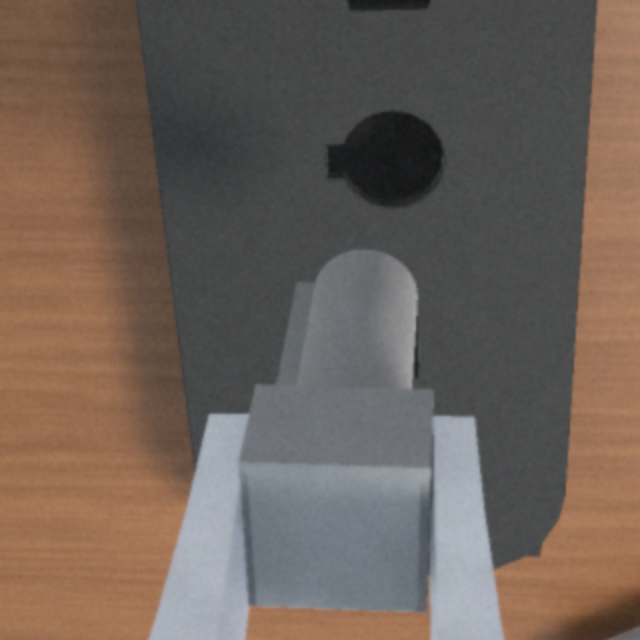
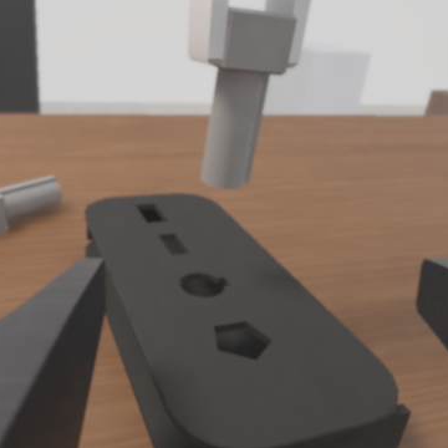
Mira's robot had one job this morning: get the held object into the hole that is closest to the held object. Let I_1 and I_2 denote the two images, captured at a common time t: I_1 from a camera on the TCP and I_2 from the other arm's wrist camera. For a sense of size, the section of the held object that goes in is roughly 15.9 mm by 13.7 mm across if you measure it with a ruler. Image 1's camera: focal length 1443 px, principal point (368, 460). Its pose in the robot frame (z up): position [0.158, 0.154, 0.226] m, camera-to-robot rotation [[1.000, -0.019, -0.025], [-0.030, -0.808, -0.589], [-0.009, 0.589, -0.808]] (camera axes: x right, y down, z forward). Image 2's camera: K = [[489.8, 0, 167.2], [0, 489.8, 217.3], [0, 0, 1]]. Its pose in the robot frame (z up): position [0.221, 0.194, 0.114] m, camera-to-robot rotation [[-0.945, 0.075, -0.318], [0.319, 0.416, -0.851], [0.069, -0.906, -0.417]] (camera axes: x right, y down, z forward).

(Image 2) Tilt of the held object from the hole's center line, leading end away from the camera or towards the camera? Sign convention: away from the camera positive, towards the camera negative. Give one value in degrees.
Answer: -1

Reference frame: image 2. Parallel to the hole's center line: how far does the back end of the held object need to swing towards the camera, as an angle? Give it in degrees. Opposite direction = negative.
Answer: 1

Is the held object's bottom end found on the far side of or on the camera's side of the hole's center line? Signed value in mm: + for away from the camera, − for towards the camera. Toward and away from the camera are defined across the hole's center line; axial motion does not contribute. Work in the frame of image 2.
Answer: 3.5

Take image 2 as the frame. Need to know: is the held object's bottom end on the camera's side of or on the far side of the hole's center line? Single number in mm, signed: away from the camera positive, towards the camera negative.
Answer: 3.5
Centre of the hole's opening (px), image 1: (392, 161)
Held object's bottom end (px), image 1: (365, 295)
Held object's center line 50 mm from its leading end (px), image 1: (336, 536)
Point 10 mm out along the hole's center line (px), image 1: (392, 189)
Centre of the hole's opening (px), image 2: (202, 284)
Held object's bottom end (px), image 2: (221, 181)
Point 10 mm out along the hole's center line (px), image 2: (204, 259)
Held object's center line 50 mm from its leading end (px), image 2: (249, 15)
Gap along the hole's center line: 37.3 mm
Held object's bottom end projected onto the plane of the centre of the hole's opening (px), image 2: (209, 279)
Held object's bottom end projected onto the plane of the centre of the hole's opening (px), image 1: (368, 174)
